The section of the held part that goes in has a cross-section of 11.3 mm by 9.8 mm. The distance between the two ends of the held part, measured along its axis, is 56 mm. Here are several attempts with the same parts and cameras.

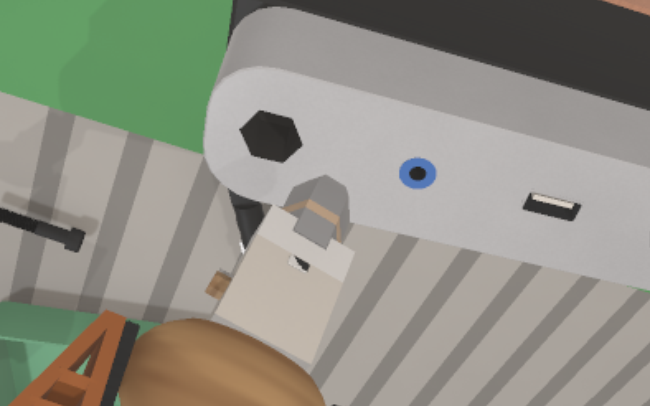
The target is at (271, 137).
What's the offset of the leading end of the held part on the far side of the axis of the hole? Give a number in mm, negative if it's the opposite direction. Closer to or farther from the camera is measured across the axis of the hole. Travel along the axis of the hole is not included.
-9.7
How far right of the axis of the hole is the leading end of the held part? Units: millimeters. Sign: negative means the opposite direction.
12.0
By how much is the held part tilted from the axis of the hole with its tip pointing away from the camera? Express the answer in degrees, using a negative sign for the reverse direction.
-4
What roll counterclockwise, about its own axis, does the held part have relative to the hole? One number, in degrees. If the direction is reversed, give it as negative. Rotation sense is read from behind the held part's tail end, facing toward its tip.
-15
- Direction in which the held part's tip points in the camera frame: [0.18, -0.70, 0.69]

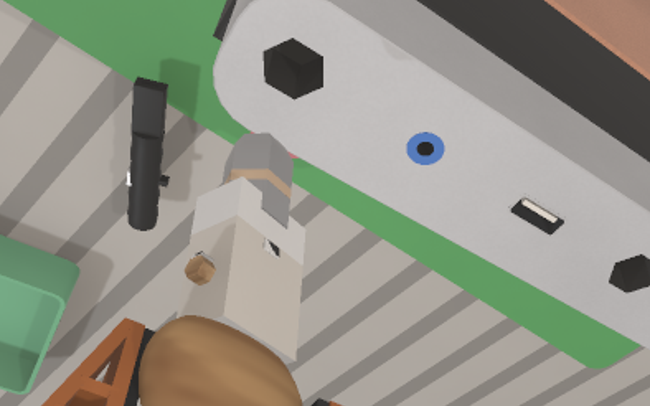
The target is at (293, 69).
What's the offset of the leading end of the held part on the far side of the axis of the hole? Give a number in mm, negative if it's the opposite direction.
-0.3
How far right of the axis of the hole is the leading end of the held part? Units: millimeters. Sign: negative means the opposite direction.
-2.4
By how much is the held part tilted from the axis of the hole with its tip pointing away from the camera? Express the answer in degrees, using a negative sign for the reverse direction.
-12
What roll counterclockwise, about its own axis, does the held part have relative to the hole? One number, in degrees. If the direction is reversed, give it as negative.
-24
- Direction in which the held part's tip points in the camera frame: [-0.03, -0.84, 0.54]

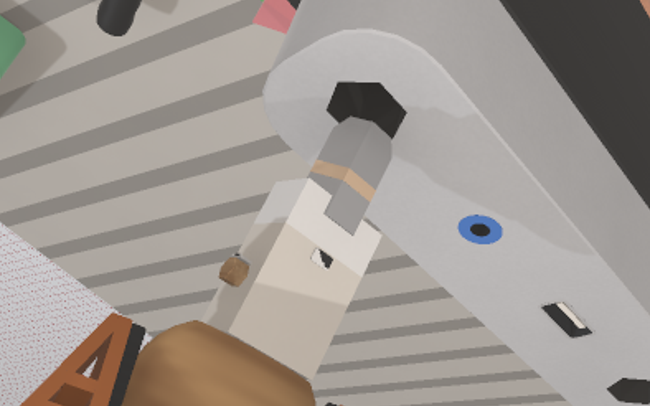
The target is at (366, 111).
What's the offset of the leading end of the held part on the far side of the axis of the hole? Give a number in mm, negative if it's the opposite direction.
1.3
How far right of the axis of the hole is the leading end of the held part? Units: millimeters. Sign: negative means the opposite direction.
1.3
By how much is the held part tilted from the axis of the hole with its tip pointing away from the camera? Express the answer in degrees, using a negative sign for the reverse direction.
-18
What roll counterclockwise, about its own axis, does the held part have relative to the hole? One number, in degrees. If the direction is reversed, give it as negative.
2
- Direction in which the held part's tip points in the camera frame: [0.39, -0.88, 0.29]

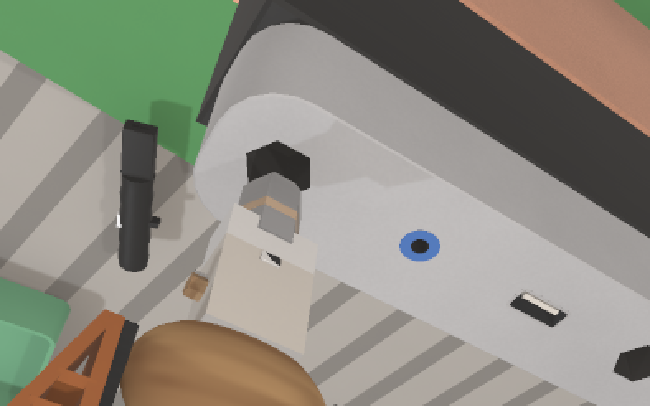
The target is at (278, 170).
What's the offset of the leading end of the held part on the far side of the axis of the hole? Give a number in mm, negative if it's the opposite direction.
0.0
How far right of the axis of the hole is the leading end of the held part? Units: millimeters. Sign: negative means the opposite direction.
0.0
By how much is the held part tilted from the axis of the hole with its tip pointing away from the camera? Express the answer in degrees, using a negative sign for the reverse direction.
0
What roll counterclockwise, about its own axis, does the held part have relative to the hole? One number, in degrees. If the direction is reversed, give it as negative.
0
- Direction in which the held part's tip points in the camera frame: [-0.03, -0.71, 0.71]

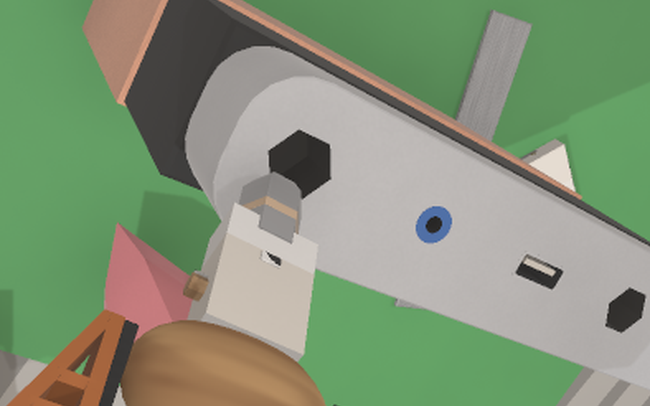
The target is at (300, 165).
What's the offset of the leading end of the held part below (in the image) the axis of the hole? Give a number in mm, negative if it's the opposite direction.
3.1
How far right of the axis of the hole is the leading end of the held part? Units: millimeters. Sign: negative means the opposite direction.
-5.6
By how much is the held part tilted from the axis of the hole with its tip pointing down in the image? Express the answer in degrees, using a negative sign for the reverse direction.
-15
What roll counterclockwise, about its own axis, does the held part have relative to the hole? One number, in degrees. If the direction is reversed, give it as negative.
0
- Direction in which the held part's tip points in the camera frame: [-0.03, -0.71, 0.71]

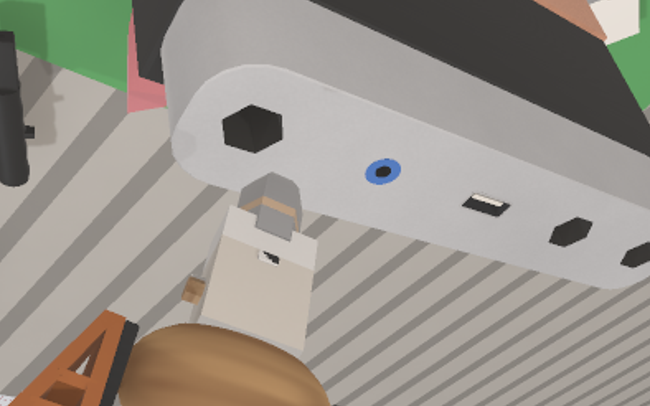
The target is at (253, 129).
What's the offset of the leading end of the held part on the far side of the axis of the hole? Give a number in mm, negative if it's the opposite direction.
-5.0
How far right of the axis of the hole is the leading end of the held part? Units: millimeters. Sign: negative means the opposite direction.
1.8
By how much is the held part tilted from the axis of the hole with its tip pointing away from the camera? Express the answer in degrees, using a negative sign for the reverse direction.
13
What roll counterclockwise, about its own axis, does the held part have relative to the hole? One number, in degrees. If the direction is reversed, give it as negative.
5
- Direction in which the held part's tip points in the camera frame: [-0.03, -0.71, 0.71]
